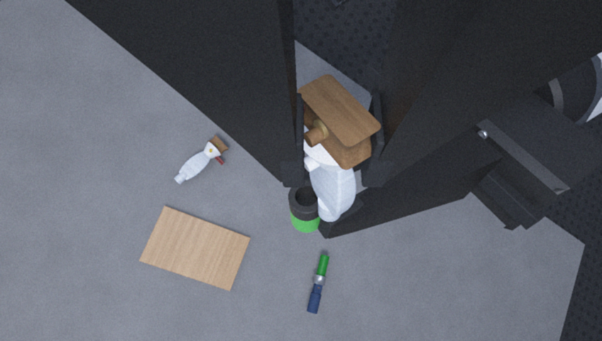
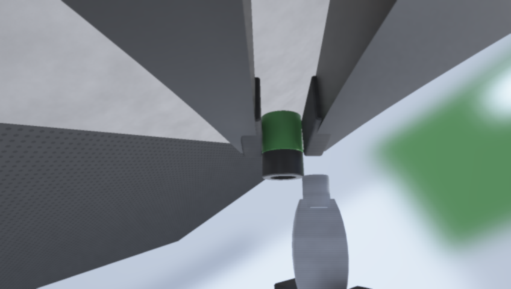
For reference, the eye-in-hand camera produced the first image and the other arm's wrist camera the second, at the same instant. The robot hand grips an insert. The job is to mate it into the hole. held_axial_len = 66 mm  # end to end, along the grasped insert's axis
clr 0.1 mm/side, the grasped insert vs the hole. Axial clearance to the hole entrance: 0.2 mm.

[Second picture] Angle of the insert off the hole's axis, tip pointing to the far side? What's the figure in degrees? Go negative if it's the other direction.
-1
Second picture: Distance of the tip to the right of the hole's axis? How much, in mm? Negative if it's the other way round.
11.7
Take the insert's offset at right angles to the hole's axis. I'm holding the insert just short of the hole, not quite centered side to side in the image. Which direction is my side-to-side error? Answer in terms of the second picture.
Rightward.
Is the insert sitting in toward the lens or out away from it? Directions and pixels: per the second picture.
in
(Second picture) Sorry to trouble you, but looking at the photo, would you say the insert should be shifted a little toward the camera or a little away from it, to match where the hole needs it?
away
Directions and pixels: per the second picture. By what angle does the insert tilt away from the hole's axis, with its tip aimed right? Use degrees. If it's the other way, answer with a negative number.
1
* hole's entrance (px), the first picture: (306, 195)
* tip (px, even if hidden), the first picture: (329, 211)
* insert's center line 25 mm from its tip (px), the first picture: (331, 183)
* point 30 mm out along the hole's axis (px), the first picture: (305, 159)
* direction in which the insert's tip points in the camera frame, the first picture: [0.04, 0.50, 0.87]
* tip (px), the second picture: (315, 176)
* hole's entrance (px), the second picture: (283, 177)
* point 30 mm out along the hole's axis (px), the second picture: (286, 263)
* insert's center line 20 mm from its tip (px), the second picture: (318, 233)
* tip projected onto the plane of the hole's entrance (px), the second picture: (315, 175)
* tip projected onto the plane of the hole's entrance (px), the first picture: (329, 211)
